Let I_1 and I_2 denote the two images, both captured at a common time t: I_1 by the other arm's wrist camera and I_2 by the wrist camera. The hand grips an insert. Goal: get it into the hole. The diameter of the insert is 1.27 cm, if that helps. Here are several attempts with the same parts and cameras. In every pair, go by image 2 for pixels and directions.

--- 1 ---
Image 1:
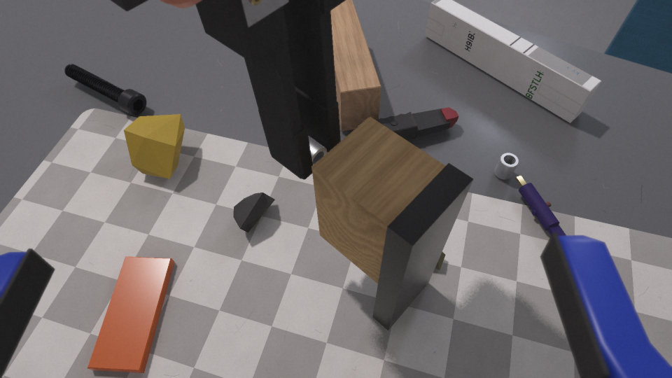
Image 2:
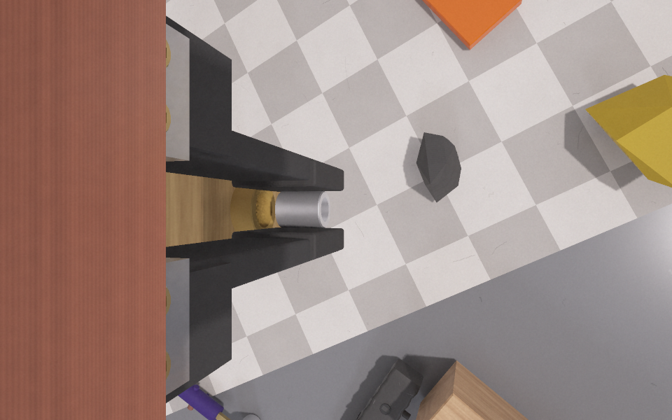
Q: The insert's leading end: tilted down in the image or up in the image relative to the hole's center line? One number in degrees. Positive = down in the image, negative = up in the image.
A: 0
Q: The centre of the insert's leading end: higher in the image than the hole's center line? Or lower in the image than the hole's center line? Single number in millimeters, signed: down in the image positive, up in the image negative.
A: 0.0
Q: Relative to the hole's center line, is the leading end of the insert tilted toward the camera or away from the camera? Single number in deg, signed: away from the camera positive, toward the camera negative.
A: 0
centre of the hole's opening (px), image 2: (264, 209)
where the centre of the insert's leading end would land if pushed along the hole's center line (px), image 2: (264, 209)

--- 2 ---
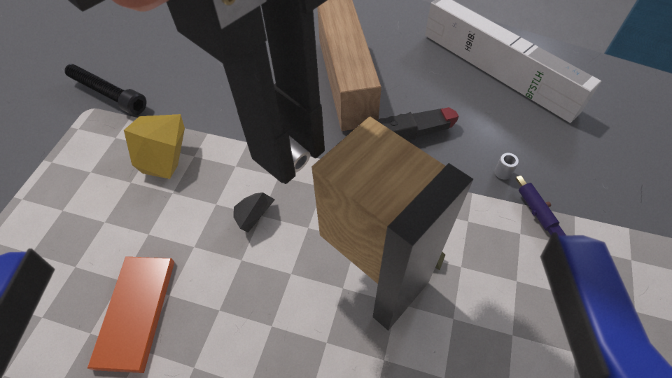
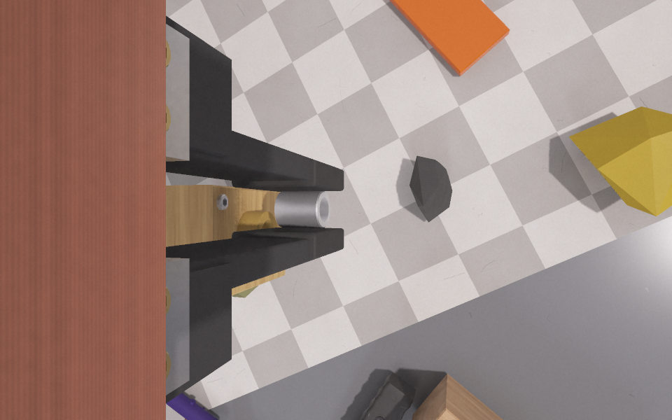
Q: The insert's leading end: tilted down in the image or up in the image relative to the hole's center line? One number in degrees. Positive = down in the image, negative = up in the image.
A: 0
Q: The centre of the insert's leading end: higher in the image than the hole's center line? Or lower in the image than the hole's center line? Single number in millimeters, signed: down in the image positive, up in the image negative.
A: -10.1
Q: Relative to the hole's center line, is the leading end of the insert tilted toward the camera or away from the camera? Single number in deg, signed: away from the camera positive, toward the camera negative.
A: 6
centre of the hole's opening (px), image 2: (268, 237)
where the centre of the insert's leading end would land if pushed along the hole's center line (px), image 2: (261, 209)

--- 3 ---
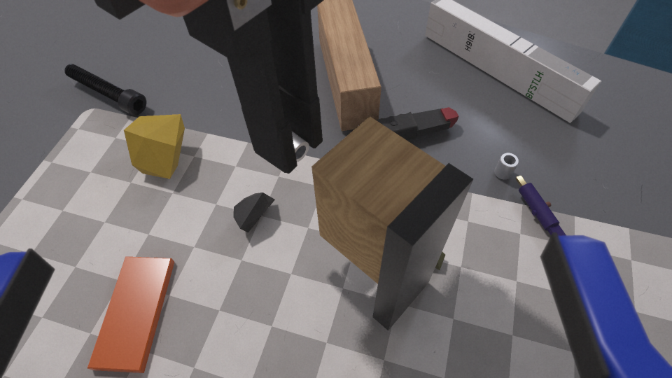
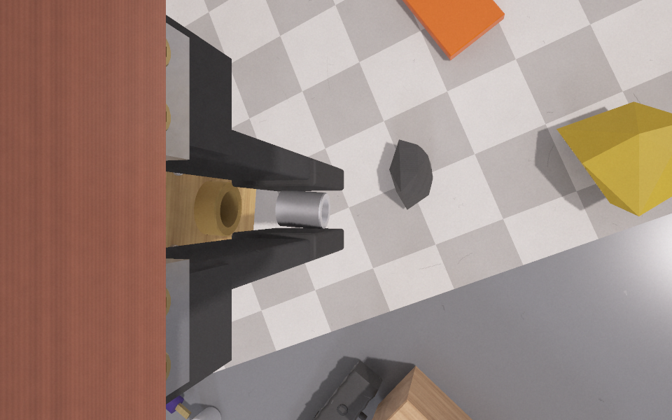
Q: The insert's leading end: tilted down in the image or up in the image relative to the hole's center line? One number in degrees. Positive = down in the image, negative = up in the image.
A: 0
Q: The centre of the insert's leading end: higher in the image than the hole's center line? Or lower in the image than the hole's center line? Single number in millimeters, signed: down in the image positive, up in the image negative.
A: -1.8
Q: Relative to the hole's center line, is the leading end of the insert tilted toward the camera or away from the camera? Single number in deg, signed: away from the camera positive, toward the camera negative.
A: 0
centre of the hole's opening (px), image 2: (229, 209)
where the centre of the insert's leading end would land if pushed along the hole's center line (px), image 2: (234, 204)

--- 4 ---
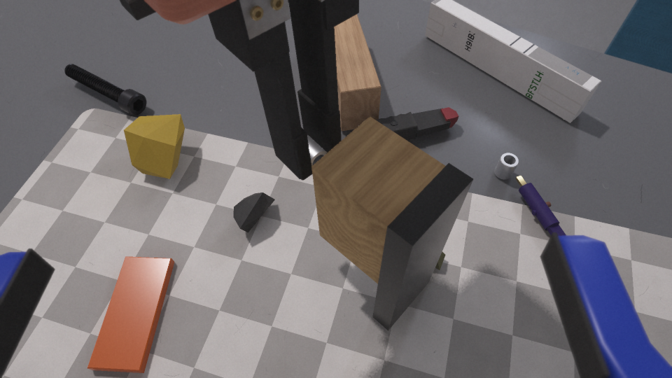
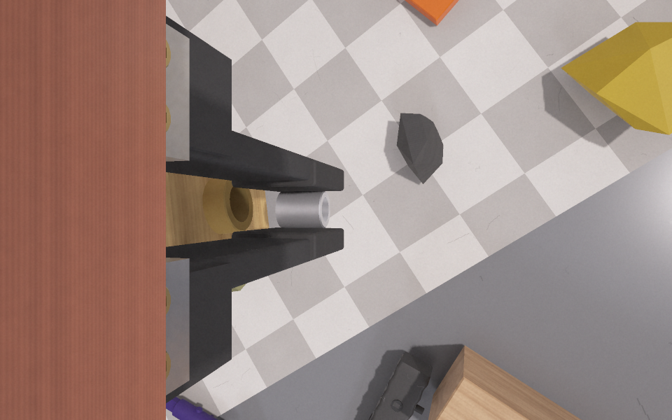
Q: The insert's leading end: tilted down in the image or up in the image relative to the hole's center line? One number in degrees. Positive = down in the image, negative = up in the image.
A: -7
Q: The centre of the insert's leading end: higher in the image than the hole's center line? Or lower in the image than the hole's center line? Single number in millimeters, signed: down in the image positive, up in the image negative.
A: 4.2
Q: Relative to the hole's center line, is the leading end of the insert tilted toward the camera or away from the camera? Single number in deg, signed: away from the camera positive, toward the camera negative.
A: -1
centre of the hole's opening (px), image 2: (239, 203)
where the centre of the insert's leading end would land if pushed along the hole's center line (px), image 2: (254, 213)

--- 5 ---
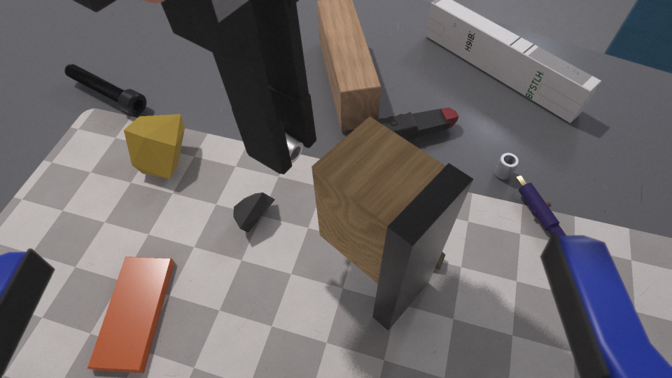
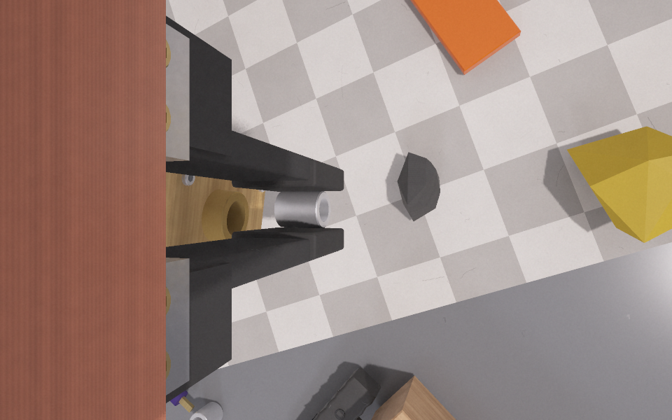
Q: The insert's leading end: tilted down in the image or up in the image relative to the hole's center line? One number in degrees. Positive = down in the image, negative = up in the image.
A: 6
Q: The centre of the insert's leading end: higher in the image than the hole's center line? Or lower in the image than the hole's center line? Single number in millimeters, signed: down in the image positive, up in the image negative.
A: -5.4
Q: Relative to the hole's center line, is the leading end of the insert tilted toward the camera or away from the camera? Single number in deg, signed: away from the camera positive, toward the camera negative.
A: 5
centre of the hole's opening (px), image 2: (236, 218)
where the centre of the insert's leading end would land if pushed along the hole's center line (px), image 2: (238, 203)

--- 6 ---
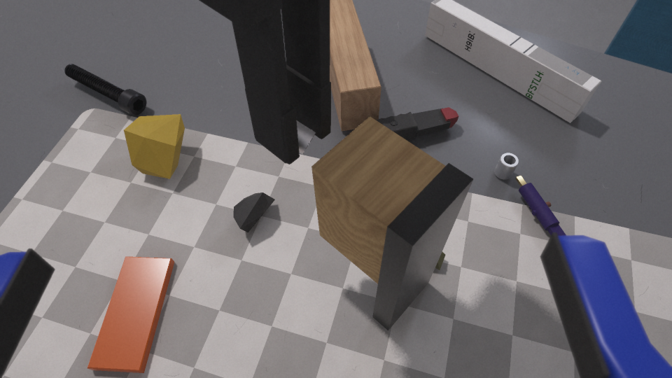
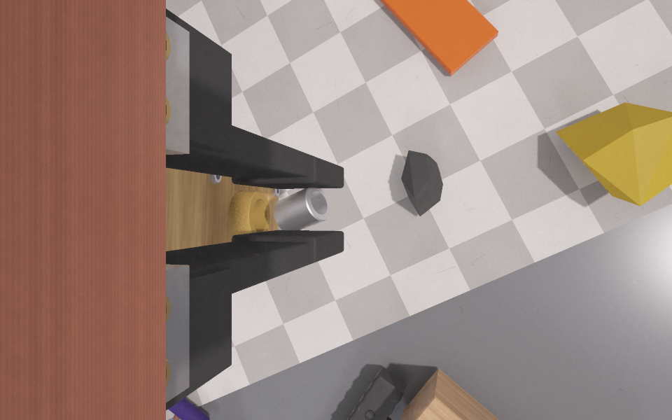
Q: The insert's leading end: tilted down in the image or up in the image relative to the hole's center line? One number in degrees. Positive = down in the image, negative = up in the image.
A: 17
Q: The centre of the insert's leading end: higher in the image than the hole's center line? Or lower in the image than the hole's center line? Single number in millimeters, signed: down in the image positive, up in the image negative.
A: 0.1
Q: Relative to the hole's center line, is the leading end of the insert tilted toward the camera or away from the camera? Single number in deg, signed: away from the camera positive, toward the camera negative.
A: 23
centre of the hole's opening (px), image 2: (260, 215)
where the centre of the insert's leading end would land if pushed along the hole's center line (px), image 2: (252, 216)
